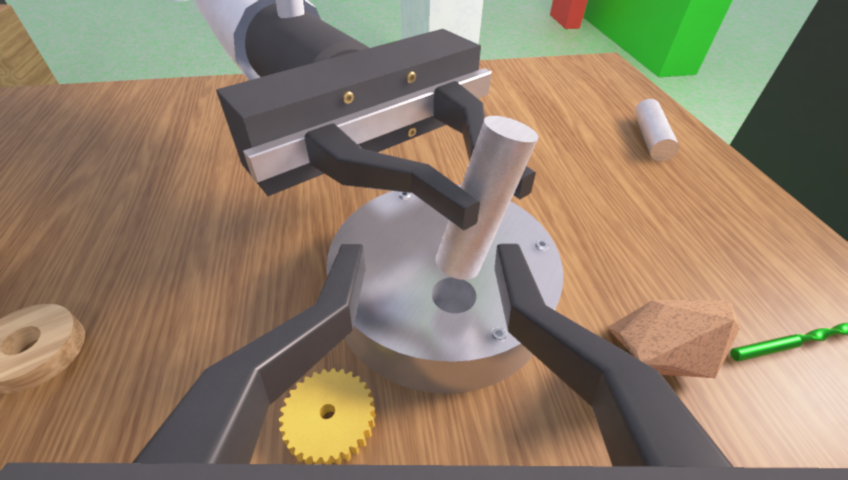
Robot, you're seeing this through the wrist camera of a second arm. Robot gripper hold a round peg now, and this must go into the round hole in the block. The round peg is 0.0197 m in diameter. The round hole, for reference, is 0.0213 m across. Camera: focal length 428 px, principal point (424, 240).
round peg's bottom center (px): (457, 263)
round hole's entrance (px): (453, 294)
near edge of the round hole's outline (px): (451, 313)
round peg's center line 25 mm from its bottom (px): (475, 217)
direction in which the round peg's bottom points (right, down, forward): [-0.25, 0.77, 0.58]
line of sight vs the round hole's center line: 37.7°
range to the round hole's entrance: 20.4 cm
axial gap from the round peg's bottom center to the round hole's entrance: 22 mm
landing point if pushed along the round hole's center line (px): (453, 294)
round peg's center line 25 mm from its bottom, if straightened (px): (462, 221)
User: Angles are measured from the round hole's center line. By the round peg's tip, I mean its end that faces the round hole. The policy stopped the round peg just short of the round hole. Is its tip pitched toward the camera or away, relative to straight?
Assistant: Its tip is pitched toward the camera.
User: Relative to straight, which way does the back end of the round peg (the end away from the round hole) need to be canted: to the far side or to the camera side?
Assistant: Camera side
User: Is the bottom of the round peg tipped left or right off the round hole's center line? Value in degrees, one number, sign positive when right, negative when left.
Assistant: -12.1
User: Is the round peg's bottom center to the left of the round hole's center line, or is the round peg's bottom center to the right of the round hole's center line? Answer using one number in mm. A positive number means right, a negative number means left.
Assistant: 0
